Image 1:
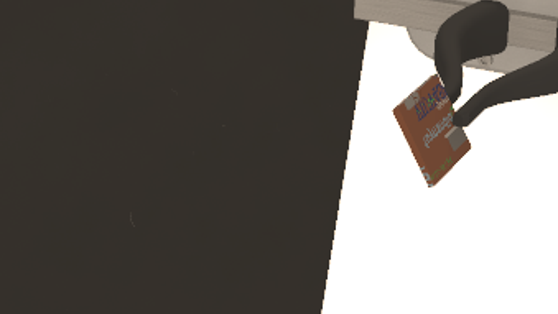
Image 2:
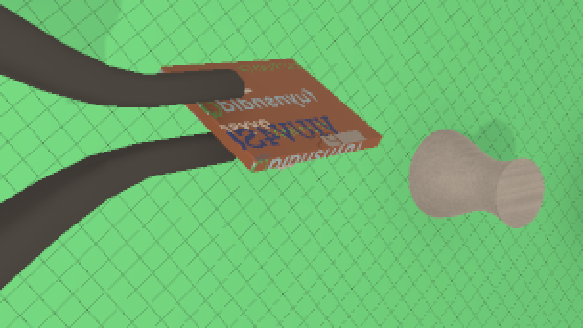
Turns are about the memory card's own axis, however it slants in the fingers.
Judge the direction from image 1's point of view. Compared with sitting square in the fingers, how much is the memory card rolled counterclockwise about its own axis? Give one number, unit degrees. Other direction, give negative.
31
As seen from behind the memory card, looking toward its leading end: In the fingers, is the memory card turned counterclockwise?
no
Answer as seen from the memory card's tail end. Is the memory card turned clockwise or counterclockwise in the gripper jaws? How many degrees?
31° clockwise
